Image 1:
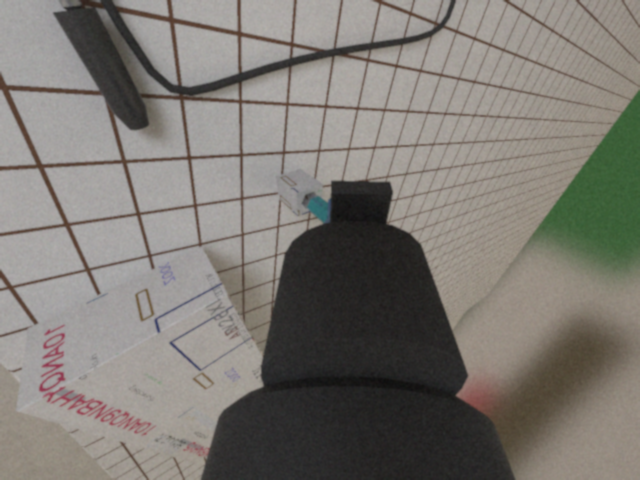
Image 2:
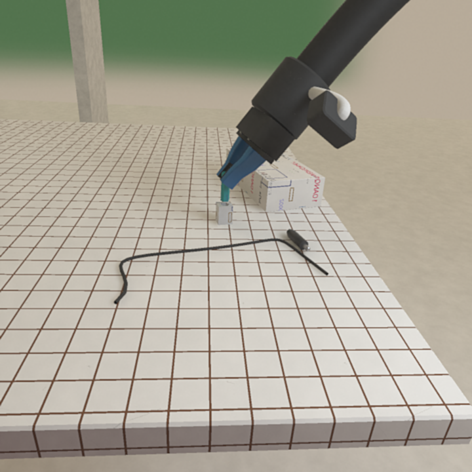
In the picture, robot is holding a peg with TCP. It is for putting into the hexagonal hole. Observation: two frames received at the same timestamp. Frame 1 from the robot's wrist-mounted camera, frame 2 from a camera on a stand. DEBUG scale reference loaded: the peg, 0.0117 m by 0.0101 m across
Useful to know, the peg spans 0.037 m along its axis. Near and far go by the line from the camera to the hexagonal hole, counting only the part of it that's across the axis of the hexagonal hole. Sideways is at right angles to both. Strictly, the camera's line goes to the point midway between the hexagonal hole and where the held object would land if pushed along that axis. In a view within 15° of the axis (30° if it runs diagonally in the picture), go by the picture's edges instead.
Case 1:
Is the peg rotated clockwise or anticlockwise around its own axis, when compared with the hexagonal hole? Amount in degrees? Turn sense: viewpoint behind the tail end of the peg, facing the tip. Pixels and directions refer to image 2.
0°
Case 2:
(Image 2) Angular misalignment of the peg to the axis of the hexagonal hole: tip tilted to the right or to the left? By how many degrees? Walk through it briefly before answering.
Tip at (224, 200)
20 mm back along its center line: (225, 185)
If it were straight, that would be at (225, 185)
The difference has a component of 0.1 px to the right
At about 0.79 px/mm, that's 0.1 / 0.79 = 0.1 mm
Its tail end leans asin(0.1 / 20) = 0° that way
So: 0°
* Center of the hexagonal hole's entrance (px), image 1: (310, 200)
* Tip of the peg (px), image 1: (314, 204)
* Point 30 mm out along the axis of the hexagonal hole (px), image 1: (340, 224)
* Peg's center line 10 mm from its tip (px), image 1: (324, 212)
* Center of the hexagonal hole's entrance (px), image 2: (224, 204)
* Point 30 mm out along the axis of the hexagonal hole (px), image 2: (225, 182)
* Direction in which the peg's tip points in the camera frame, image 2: [-0.06, 0.90, 0.44]
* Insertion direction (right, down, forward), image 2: [-0.06, 0.90, 0.44]
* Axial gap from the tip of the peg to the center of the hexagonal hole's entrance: 5.3 mm
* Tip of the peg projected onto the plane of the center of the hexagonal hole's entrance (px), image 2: (224, 204)
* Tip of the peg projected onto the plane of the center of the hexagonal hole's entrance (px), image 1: (310, 200)
